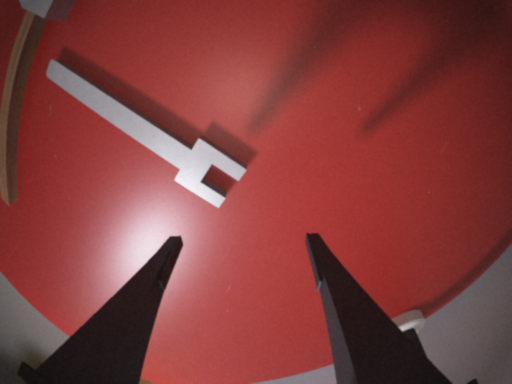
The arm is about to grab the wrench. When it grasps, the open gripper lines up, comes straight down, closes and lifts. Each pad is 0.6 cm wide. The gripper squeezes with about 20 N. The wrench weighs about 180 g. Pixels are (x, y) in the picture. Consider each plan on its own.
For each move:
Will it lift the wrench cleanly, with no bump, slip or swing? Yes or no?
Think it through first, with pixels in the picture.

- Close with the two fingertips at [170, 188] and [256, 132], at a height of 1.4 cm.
Way in: clear.
Between the pads: nothing. They close 0.5 cm short of it.
Answer: No

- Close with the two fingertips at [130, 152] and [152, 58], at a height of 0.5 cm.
Way in: clear.
The fingers overlap it by 0.4 cm from their tips.
Width at the pads: 1.5 cm
Once gripped, the pads press on it about 10° from head-on.
Weight: about 180 g
Center of mass: [130, 120], 0.4 cm horizontally from the middle of where it's gripped
The pads can hold that.
Answer: Yes

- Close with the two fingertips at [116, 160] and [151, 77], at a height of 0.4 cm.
Way in: clear.
The fingers overlap it by 0.4 cm from their tips.
Width at the pads: 1.3 cm
Once gripped, the pads press on it head-on.
Weight: about 180 g
Center of mass: [130, 120], 0.0 cm horizontally from the middle of where it's gripped
The pads can hold that.
Answer: Yes
